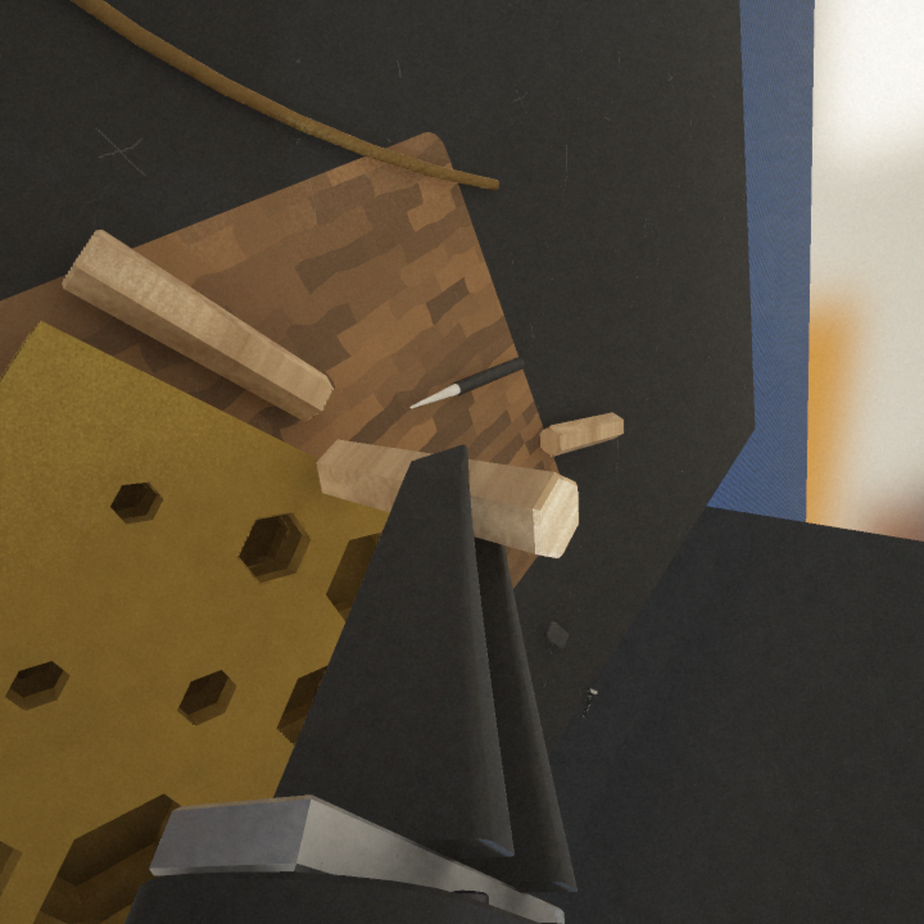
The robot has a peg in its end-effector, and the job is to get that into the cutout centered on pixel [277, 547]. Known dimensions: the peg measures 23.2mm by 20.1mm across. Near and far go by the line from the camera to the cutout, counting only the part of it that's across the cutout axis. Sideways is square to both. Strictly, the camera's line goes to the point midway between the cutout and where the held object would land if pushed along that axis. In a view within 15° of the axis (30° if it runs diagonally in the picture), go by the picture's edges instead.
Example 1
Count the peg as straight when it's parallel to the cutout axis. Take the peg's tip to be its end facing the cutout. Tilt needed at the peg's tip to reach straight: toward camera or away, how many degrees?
Away, 4°
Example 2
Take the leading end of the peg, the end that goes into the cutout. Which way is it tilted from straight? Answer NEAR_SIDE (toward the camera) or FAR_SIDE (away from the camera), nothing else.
NEAR_SIDE
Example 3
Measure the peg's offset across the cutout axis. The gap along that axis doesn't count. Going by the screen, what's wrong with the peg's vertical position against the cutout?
It's high
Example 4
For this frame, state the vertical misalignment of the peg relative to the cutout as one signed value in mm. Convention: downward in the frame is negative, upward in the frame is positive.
+34 mm
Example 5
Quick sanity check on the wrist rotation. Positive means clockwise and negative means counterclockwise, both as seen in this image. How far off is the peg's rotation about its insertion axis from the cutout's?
20°
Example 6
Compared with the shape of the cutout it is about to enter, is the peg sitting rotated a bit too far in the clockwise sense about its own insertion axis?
Yes
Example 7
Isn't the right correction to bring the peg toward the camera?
Yes
